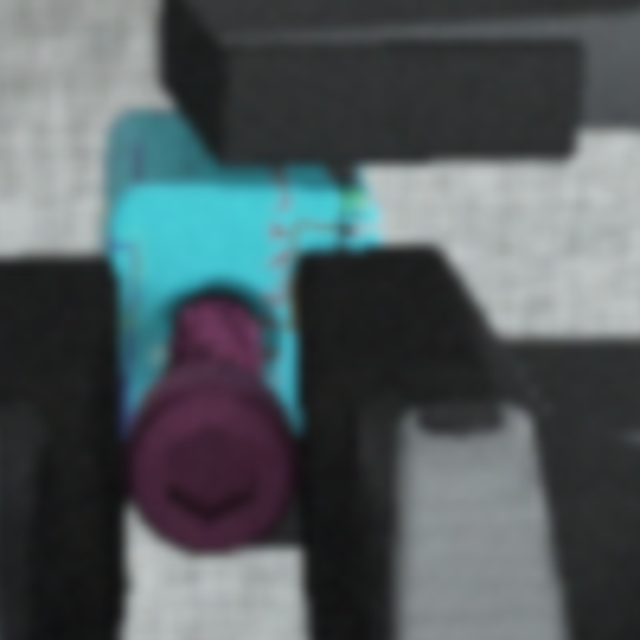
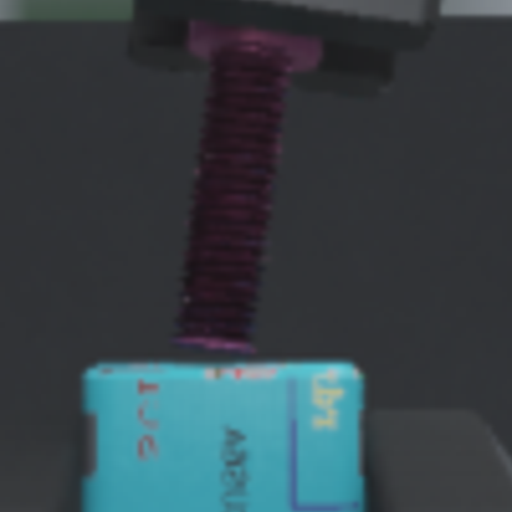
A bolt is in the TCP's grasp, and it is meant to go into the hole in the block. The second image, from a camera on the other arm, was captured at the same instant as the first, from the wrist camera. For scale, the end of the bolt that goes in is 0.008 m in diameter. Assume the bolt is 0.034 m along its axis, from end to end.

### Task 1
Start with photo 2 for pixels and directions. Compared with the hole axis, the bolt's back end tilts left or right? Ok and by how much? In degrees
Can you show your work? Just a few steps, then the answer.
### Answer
Tip at [211, 349]
20 mm back along its center line: [241, 133]
If it were straight, that would be at [212, 129]
The difference has a component of 29.4 px right
At about 10.86 px/mm, that's 29.4 / 10.86 = 2.7 mm
Its back end leans asin(2.7 / 20) = 8° that way, so its tip points left
Answer: right, 8°
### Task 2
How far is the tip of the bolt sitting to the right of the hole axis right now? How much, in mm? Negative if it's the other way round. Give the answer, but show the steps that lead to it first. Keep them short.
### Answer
Tip at [211, 349], hole at [210, 366]
Gap along the axis ≈ 1.5 mm
Pushed straight in, it lands at [211, 366]
Its miss has a component of 1.1 px right
Scale that way ≈ 11.1 px/mm
Offset = 1.1 / 11.1 = 0.1 mm
Answer: 0.1
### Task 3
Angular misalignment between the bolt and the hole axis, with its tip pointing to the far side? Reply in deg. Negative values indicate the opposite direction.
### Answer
-4
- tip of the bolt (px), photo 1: [213, 344]
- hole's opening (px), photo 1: [214, 338]
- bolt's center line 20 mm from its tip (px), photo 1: [212, 414]
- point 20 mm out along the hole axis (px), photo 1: [229, 442]
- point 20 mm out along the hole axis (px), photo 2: [211, 145]
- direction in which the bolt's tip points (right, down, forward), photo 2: [-0.13, 0.97, -0.21]
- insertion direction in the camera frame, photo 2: [0.00, 0.99, -0.14]
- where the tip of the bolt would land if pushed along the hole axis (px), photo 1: [212, 337]
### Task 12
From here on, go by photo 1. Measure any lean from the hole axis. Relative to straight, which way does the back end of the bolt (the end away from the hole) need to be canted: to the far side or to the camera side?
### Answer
Far side
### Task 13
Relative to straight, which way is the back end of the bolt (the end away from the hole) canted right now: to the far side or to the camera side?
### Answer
Camera side
